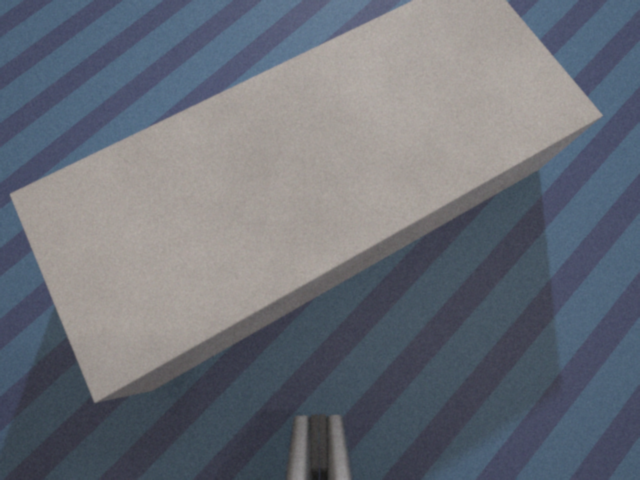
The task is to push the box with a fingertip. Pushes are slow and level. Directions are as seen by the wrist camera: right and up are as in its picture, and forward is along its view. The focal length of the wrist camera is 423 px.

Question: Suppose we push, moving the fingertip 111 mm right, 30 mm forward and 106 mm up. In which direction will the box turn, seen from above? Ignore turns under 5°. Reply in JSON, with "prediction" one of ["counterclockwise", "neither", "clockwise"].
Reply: {"prediction": "neither"}

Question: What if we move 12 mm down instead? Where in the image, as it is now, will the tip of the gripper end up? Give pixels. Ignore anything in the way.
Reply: (317, 463)

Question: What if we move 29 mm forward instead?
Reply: (319, 389)
